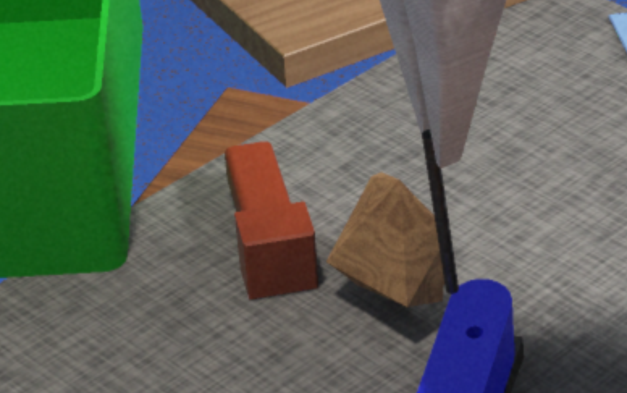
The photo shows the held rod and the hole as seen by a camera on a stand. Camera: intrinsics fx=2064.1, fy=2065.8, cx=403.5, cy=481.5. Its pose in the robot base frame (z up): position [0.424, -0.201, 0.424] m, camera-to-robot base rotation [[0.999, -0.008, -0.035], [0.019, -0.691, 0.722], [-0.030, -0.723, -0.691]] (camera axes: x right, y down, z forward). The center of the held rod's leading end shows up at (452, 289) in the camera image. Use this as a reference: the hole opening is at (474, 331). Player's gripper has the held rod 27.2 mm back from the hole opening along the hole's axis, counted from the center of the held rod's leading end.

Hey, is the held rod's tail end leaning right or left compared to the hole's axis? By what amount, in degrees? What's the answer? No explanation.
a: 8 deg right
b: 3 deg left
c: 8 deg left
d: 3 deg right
b

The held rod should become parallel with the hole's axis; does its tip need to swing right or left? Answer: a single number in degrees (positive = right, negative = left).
-3

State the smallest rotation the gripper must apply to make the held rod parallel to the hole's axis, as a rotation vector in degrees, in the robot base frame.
[1, 3, 0]

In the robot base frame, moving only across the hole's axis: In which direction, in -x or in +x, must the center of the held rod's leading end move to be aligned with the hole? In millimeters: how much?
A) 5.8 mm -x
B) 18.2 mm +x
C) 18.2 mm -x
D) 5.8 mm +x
D

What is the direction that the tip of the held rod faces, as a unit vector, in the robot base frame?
[0.09, 0.13, -0.99]

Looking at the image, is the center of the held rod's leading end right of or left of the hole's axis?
Left

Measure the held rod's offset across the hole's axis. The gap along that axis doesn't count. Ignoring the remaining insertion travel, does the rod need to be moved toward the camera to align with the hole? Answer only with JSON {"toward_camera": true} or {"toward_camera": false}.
{"toward_camera": false}

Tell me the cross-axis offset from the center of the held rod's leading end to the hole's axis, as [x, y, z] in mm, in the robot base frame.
[5.8, 5.8, 1.1]

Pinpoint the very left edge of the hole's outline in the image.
(466, 332)

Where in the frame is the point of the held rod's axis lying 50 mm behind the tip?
(434, 171)

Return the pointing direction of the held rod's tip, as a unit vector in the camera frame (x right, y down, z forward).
[0.12, 0.62, 0.77]

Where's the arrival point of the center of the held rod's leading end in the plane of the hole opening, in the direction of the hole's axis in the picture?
(456, 346)
